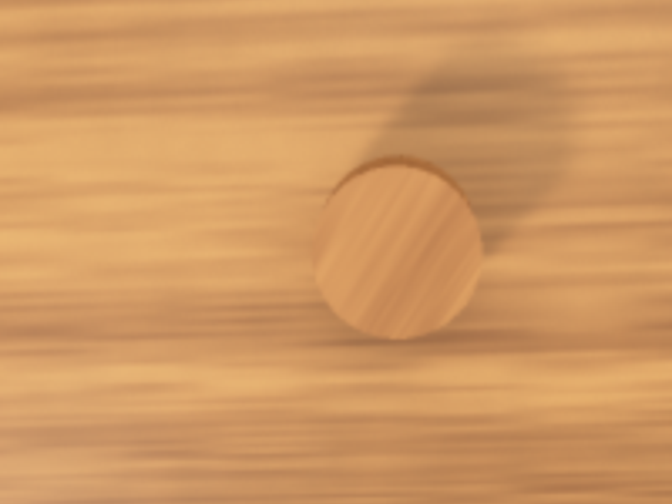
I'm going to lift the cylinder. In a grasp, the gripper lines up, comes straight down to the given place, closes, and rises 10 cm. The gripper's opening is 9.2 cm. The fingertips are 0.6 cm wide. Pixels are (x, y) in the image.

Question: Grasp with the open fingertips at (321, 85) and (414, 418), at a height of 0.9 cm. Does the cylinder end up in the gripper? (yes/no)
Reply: yes
